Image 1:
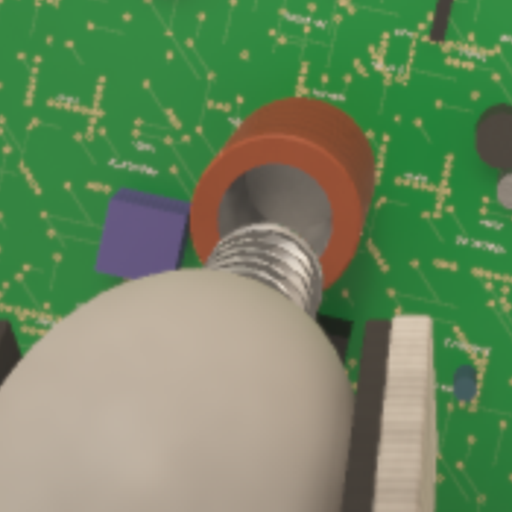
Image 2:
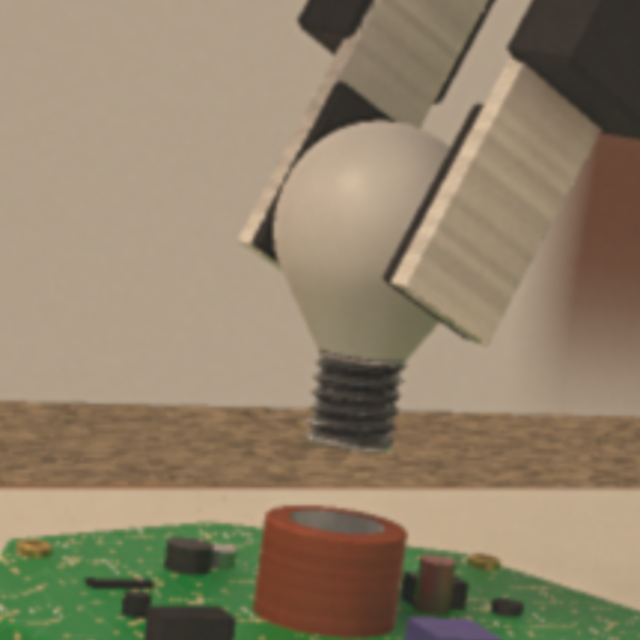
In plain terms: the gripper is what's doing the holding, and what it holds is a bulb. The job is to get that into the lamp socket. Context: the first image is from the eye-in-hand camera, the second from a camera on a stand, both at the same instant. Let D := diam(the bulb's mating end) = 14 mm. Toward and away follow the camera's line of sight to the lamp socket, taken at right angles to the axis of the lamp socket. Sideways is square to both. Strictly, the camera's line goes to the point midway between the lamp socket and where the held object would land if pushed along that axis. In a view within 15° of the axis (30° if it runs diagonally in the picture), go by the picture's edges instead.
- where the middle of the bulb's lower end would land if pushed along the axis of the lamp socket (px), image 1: (287, 232)
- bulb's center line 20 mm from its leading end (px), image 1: (213, 389)
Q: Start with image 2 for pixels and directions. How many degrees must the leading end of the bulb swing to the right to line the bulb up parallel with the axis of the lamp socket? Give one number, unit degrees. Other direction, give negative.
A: 0
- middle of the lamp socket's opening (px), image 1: (275, 221)
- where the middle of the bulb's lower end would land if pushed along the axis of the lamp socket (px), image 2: (338, 519)
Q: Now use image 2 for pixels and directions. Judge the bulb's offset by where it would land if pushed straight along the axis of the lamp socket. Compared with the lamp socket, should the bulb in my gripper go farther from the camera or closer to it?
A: It should go closer to the camera.
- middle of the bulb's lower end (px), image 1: (264, 279)
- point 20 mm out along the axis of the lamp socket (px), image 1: (231, 305)
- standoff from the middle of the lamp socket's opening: 12 mm
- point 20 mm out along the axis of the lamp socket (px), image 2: (354, 391)
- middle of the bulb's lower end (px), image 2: (348, 443)
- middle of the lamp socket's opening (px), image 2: (336, 521)
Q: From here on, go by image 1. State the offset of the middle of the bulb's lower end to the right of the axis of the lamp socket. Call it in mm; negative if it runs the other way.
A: 2
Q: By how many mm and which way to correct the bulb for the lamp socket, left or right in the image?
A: 2 mm left
